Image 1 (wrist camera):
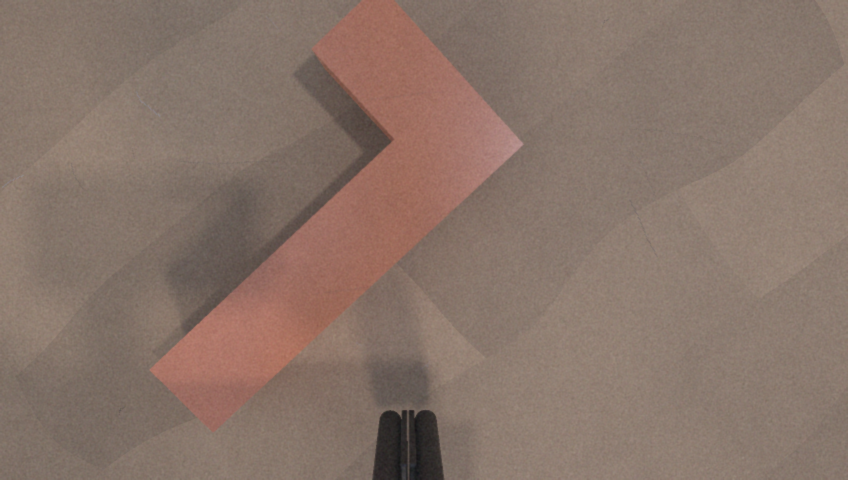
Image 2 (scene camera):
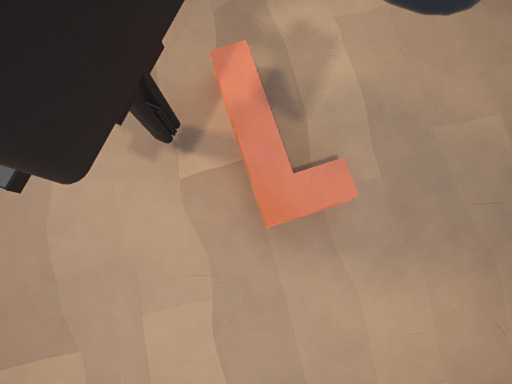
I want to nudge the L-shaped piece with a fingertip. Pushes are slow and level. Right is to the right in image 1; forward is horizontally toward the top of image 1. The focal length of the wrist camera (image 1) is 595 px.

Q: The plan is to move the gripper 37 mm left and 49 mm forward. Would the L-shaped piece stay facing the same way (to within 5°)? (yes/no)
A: no

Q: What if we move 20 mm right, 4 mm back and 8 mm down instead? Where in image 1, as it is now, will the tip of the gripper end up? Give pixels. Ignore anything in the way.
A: (477, 431)

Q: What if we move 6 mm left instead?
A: (385, 430)

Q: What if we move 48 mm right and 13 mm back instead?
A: (579, 473)

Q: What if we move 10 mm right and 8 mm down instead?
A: (442, 418)

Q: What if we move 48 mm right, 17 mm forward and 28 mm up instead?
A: (619, 404)
